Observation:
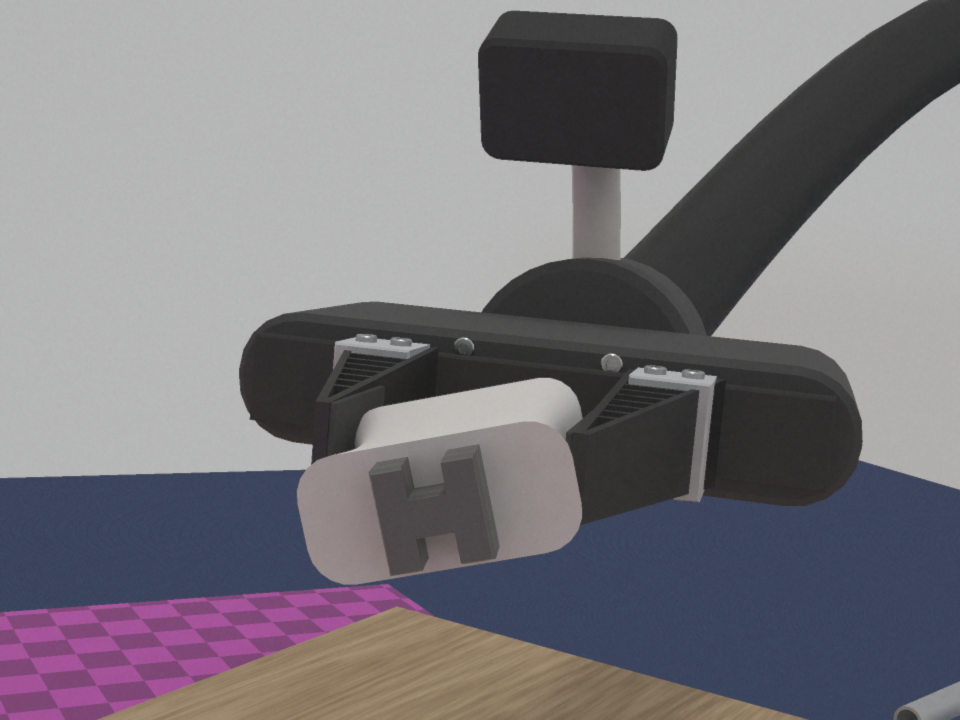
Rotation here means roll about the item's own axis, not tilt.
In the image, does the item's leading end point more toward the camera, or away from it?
Toward
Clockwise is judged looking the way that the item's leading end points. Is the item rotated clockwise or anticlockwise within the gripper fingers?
Clockwise
